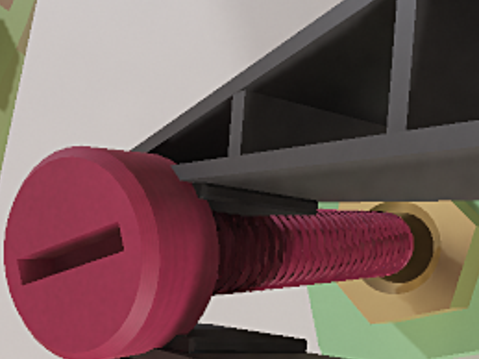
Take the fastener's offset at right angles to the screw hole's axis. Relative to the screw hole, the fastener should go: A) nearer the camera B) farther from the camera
A
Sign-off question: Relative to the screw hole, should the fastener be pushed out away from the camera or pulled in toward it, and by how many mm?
In toward the camera, 1 mm
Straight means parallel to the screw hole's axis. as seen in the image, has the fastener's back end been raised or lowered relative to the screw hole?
it's been lowered.
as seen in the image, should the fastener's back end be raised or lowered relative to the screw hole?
it should be raised.
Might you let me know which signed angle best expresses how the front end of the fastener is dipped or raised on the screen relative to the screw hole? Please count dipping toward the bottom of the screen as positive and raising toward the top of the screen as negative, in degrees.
-4°
